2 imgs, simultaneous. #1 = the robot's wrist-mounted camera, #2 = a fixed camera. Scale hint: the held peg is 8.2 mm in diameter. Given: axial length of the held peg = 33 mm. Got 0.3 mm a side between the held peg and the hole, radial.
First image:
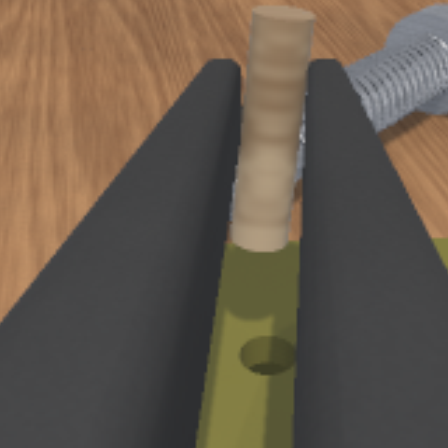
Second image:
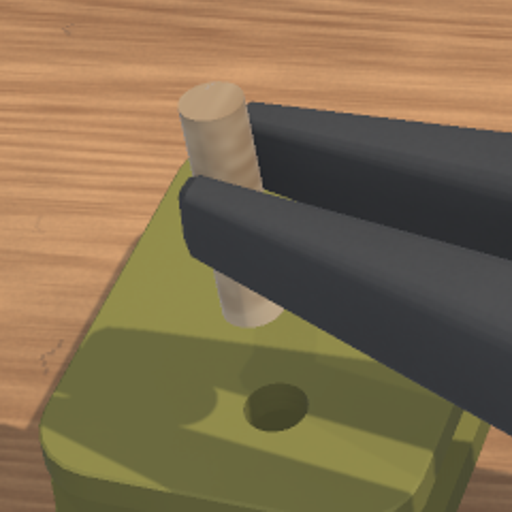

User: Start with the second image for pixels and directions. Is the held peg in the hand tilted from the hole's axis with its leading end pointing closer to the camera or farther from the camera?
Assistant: closer

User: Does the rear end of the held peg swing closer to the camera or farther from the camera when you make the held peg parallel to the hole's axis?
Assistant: closer
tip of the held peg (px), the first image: (259, 237)
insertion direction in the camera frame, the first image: [-0.04, 0.91, 0.41]

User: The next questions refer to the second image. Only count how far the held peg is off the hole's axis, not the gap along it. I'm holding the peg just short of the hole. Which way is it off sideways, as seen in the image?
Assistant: Left.
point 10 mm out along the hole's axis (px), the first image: (269, 301)

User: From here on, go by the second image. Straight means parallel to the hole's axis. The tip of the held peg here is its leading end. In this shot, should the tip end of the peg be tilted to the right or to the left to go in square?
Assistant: It should be tilted to the left.
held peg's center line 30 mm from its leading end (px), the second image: (215, 120)
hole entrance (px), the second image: (276, 407)
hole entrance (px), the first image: (268, 354)

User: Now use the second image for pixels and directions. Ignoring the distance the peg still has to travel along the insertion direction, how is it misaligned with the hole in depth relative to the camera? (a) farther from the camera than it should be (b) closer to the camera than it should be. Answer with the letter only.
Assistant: b
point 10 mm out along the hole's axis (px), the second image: (268, 356)
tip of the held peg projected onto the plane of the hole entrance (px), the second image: (270, 416)
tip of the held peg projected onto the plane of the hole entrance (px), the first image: (257, 354)
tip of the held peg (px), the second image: (254, 306)
